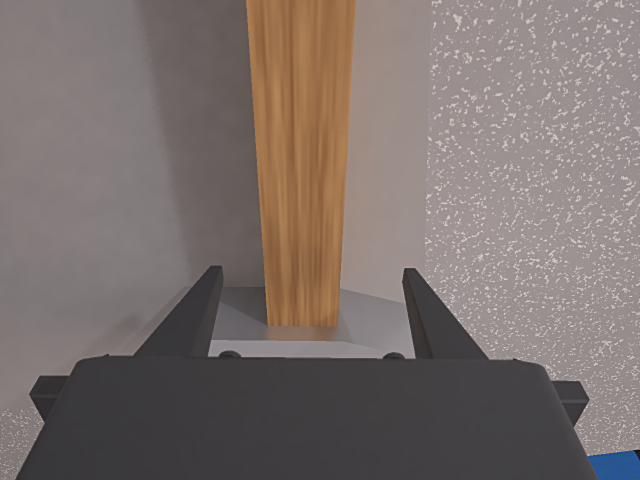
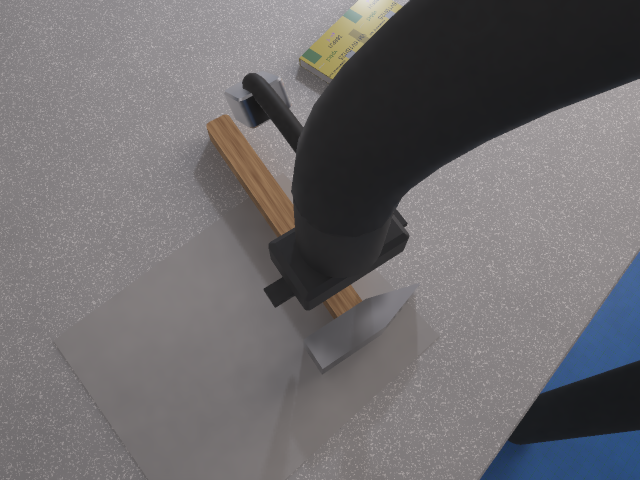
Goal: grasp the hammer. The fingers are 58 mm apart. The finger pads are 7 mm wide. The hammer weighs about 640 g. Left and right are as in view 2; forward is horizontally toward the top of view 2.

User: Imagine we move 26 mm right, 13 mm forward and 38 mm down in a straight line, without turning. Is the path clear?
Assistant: No.
